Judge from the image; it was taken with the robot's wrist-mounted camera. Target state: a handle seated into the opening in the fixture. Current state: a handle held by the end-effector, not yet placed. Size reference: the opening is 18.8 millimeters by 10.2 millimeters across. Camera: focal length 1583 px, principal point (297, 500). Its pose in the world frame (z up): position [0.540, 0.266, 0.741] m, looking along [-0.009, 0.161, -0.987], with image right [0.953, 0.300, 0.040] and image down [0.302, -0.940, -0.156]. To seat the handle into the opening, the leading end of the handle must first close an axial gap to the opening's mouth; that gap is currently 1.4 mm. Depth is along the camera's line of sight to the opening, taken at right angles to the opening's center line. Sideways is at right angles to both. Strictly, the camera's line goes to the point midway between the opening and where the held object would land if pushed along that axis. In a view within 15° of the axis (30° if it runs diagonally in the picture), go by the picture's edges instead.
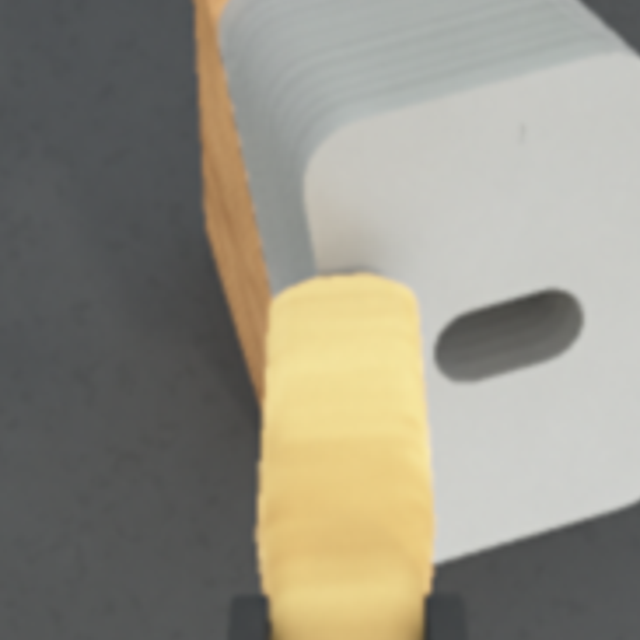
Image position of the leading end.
(343, 294)
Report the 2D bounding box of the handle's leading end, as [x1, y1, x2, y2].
[299, 274, 387, 313]
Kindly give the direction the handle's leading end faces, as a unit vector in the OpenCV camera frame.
[0.02, -0.64, 0.77]
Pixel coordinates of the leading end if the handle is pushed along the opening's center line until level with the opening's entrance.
(340, 288)
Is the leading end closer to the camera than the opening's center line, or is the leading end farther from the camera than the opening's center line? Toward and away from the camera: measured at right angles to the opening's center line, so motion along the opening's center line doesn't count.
closer
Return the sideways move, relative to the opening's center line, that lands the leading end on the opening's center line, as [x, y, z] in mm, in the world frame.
[20.5, 3.5, -9.4]
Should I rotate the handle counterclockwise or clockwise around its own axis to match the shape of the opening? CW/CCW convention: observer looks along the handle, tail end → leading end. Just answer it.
counterclockwise
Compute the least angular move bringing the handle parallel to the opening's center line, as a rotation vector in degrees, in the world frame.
[-5, 9, 11]
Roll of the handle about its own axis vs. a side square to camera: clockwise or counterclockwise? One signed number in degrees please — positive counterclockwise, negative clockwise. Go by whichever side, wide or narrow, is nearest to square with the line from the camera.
4
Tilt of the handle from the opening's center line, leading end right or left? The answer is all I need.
right
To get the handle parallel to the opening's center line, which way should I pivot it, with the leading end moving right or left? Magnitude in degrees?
14° left
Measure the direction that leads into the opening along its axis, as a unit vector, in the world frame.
[-0.41, 0.61, -0.68]
